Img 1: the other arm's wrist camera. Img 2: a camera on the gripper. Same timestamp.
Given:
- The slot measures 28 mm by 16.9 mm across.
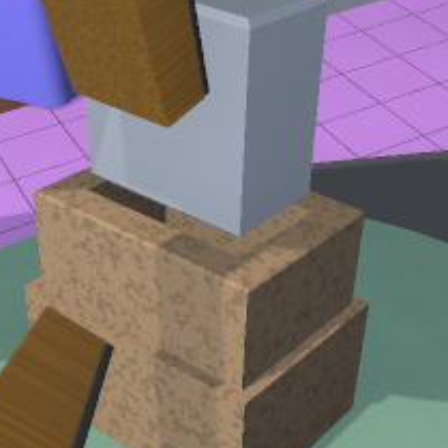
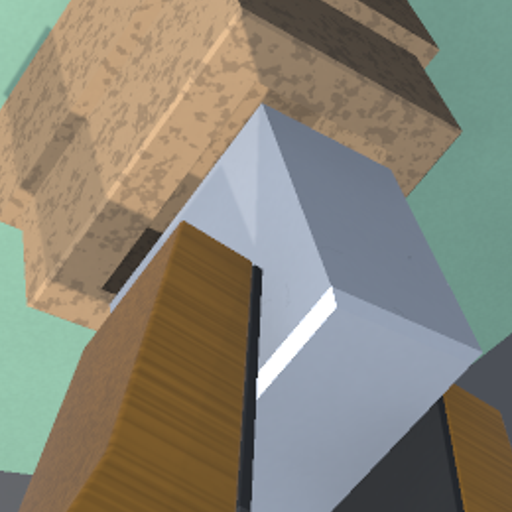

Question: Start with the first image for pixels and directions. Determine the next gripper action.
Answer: It's lined up and straight, so push it straight in.
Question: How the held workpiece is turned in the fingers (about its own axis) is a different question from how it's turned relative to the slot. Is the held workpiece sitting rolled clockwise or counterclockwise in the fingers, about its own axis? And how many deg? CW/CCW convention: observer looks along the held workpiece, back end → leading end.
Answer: 0°
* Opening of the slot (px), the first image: (199, 200)
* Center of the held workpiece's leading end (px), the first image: (198, 188)
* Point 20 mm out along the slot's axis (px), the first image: (201, 62)
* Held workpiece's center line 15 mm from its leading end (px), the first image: (200, 86)
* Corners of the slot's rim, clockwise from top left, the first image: (87, 189), (165, 152), (312, 211), (239, 257)
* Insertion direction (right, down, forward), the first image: [-0.05, 0.79, 0.61]
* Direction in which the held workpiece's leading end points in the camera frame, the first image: [-0.05, 0.79, 0.61]
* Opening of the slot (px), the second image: (244, 221)
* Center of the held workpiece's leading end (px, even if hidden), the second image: (247, 232)
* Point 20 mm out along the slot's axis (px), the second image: (286, 357)
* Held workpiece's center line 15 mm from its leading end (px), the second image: (278, 333)
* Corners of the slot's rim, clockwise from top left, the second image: (255, 81), (391, 152), (235, 340), (100, 289)
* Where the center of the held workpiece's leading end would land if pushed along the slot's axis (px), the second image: (243, 220)
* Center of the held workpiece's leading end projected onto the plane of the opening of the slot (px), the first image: (198, 200)
